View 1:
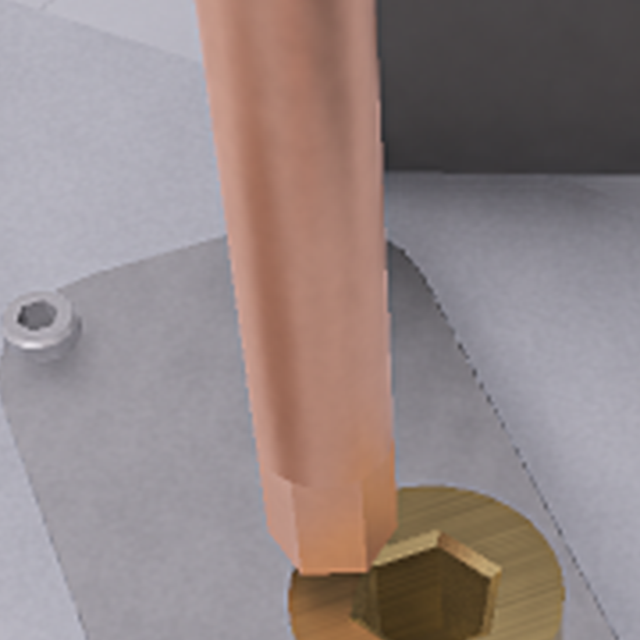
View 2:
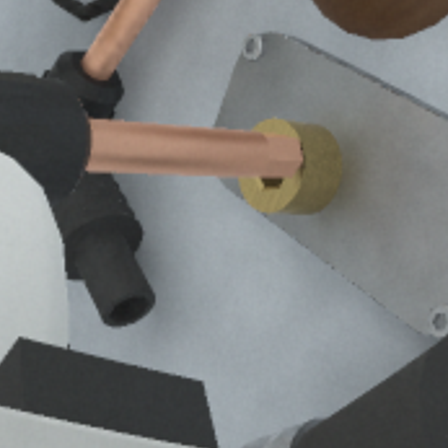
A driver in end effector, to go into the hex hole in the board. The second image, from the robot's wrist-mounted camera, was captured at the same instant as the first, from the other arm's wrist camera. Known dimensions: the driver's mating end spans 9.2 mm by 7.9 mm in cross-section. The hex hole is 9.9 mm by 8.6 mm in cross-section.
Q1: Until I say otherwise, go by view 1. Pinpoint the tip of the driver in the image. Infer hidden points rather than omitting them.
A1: (333, 534)
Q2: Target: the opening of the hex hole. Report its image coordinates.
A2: (426, 593)
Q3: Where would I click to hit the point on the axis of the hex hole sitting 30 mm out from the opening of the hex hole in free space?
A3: (400, 269)
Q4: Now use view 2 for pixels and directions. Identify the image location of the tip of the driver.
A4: (289, 156)
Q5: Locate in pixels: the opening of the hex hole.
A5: (269, 165)
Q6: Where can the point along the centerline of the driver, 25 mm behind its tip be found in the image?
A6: (195, 151)
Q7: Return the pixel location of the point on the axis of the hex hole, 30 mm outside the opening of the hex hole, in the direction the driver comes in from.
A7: (158, 154)
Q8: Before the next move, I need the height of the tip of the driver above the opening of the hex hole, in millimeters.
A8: 1.9
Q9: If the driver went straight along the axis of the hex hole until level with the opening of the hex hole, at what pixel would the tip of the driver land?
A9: (295, 156)
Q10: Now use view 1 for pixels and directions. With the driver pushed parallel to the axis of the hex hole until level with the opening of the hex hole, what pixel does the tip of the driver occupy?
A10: (335, 551)
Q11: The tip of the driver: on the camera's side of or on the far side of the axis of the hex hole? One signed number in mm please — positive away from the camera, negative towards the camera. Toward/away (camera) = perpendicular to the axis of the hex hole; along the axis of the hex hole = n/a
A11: 4.6
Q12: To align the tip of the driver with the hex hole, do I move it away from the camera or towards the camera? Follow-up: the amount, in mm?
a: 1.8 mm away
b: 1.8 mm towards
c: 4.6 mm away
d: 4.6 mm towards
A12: d
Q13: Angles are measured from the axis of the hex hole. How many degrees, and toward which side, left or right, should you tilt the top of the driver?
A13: 2 degrees, left
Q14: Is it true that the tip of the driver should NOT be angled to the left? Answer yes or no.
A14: yes
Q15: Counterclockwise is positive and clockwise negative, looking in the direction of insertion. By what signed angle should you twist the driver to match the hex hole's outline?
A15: +18°
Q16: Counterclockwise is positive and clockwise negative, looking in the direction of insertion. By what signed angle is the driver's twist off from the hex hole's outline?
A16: -18°
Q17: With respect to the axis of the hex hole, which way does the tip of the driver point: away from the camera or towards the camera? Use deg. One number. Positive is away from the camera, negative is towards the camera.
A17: -1
